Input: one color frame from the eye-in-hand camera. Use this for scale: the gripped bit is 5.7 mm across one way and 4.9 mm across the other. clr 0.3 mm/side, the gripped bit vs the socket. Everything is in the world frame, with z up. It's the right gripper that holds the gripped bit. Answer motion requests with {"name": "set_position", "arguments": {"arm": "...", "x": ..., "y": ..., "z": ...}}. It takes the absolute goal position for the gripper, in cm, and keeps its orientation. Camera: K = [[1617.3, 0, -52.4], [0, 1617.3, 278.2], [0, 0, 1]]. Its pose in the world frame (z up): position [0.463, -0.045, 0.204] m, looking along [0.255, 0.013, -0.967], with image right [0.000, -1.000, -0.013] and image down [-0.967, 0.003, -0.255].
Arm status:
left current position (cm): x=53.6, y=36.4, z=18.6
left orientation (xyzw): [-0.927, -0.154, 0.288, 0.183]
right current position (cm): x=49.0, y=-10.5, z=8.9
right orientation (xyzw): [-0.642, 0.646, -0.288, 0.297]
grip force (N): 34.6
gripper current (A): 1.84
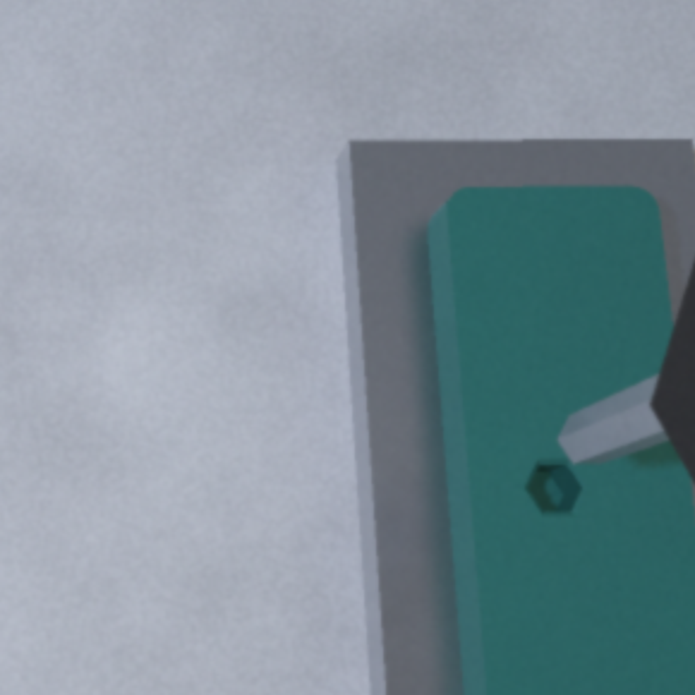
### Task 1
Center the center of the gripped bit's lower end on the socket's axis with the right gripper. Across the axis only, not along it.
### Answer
{"name": "set_position", "arguments": {"arm": "right", "x": 48.8, "y": -11.0, "z": 8.9}}

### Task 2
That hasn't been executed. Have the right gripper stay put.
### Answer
{"name": "set_position", "arguments": {"arm": "right", "x": 49.0, "y": -10.5, "z": 8.9}}
